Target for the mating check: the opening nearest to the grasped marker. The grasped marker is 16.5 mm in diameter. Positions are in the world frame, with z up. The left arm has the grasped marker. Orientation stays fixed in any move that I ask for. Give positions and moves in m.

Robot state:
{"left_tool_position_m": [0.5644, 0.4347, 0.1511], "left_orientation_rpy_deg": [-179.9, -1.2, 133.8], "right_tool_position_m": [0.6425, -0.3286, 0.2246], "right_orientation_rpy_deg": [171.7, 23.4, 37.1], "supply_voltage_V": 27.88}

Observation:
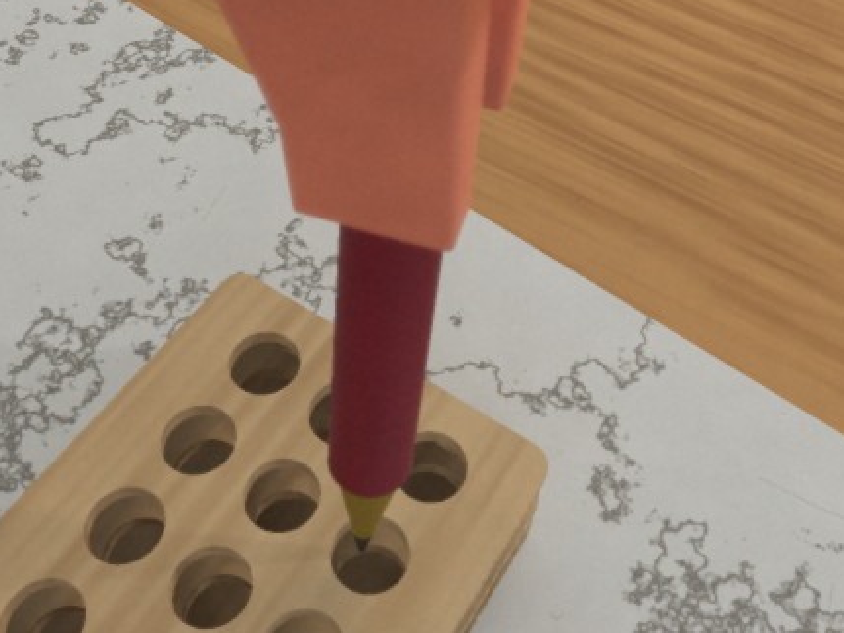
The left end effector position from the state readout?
[0.5644, 0.4347, 0.1511]
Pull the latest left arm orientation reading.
[-179.9, -1.2, 133.8]
